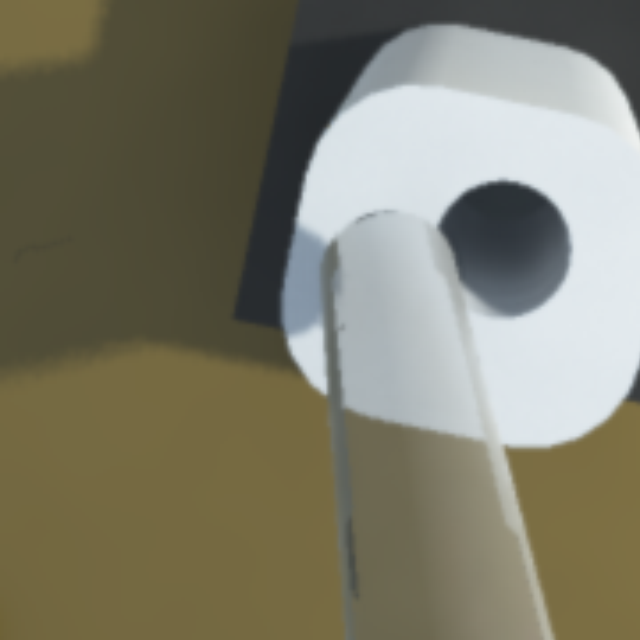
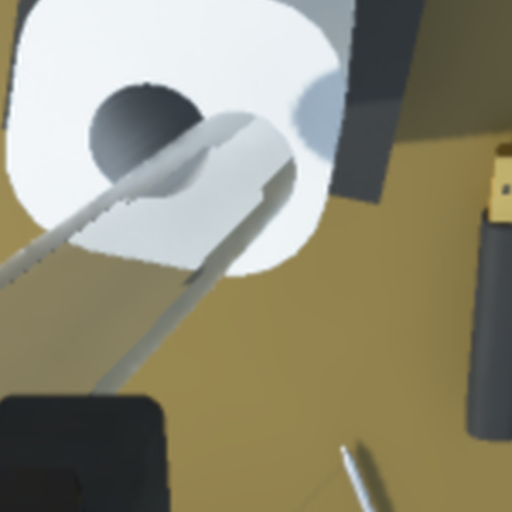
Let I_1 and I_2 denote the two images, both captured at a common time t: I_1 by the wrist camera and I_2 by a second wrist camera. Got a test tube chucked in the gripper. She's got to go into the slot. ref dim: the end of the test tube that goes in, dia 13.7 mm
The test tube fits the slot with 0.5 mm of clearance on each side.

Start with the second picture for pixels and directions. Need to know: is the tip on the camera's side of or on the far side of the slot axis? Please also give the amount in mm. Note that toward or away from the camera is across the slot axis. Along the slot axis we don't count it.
camera's side, 3.9 mm
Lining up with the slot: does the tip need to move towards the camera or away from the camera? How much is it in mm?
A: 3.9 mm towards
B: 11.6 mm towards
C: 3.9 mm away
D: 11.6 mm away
C
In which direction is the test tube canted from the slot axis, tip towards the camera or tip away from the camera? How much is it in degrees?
away, 6°
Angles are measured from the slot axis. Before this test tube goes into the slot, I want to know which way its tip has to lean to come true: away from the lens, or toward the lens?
Toward the lens
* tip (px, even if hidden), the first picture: (387, 271)
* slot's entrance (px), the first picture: (502, 249)
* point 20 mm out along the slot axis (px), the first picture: (500, 296)
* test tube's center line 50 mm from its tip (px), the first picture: (429, 527)
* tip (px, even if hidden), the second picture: (239, 168)
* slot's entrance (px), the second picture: (149, 141)
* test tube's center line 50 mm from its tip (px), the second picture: (114, 280)
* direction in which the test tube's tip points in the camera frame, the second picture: [0.13, -0.27, 0.95]
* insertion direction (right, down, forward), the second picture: [0.00, -0.42, 0.91]
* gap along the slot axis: 9.4 mm
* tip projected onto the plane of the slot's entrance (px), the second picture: (246, 141)
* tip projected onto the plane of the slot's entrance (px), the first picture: (393, 250)
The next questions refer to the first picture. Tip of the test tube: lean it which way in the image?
Right
